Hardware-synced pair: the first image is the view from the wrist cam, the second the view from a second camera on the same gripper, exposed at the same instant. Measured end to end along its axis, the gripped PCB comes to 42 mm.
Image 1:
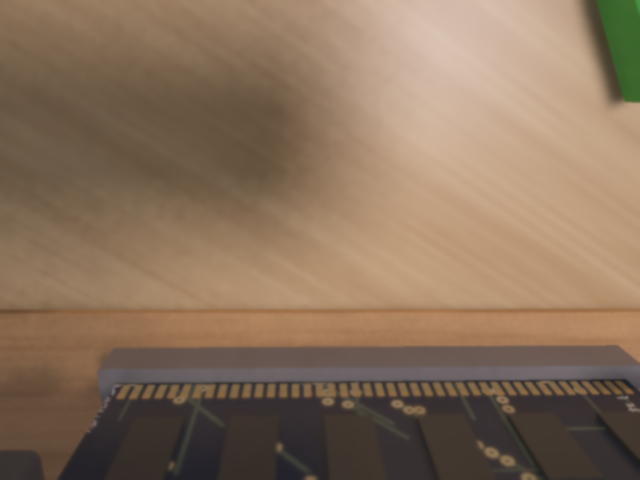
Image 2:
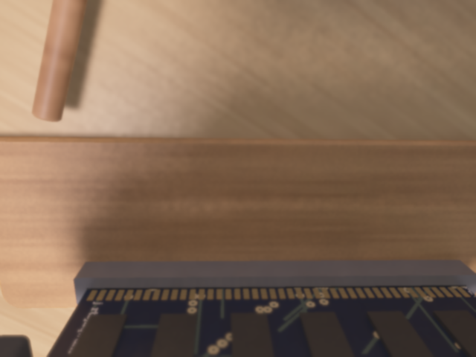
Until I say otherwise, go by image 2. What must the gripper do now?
It's lined up and straight, so guide it straight in.

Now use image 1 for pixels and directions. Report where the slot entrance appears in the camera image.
[376, 385]

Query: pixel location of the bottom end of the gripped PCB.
[377, 385]

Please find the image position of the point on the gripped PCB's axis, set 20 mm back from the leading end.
[399, 474]

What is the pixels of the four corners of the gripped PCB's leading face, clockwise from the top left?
[128, 383], [615, 379], [613, 387], [129, 392]

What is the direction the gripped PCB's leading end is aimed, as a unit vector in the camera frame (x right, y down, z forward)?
[-0.04, -0.30, 0.95]

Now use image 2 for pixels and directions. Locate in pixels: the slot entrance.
[280, 290]

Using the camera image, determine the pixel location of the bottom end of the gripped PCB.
[280, 290]

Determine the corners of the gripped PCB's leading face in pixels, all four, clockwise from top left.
[96, 289], [456, 286], [455, 292], [96, 295]

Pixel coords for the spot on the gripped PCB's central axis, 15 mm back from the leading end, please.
[291, 337]

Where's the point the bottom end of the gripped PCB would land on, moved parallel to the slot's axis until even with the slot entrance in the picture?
[280, 290]

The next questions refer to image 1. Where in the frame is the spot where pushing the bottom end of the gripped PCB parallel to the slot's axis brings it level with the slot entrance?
[376, 385]
